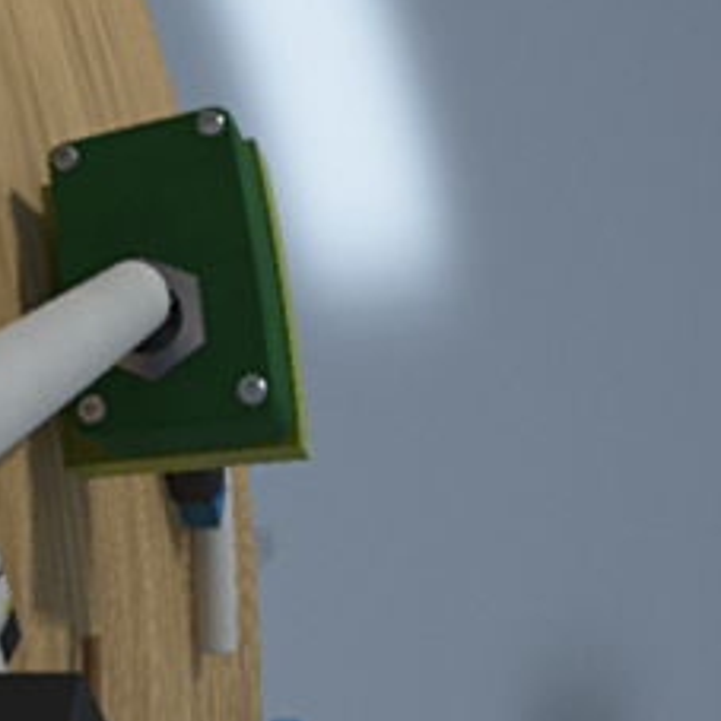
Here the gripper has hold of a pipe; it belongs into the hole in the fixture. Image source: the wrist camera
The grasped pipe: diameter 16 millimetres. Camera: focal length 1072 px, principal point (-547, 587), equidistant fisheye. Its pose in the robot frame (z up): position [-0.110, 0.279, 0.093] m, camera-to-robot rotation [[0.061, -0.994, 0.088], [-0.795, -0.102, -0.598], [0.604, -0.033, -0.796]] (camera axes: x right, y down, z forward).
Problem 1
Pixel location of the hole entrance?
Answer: (147, 317)

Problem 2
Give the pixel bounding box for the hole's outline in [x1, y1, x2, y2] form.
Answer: [113, 281, 182, 354]

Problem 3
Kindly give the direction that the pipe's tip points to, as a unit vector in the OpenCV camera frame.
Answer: [0.75, -0.38, 0.53]

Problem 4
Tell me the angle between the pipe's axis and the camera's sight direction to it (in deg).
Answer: 19

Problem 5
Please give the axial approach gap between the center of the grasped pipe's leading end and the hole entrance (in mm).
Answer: 5.8

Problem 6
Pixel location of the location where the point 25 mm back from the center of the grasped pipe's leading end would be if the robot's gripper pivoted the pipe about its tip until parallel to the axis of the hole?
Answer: (97, 257)

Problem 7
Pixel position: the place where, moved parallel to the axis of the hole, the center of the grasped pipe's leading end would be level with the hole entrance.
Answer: (142, 306)

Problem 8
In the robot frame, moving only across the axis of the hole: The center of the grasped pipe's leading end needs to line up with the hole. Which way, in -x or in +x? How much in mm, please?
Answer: 2.8 mm -x

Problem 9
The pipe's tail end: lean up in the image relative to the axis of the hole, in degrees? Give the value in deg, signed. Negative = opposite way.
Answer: -28

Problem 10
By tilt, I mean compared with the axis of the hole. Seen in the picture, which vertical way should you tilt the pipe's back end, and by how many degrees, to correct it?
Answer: Up, 28°

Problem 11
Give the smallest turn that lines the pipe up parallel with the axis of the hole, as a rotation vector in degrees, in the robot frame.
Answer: [3, 0, -28]

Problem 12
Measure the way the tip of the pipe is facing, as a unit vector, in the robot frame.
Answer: [0.48, -0.88, 0.04]

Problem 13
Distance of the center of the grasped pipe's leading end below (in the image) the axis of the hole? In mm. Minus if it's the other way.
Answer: -2.8

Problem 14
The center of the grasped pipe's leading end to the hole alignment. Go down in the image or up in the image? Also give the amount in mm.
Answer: 2.8 mm down
